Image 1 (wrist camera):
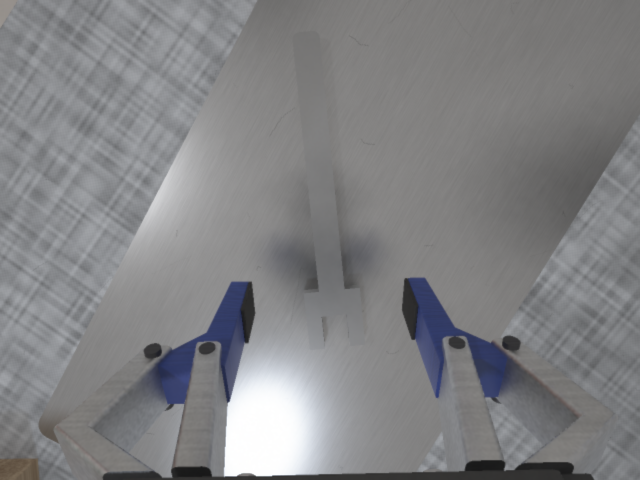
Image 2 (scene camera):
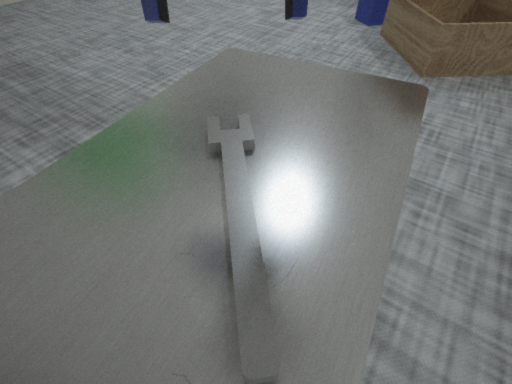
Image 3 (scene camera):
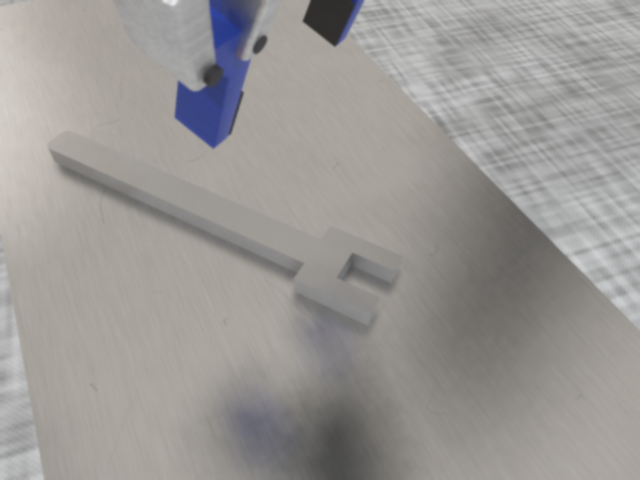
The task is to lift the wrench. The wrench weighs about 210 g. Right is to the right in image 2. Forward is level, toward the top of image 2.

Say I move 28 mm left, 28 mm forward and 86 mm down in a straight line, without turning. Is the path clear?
No.
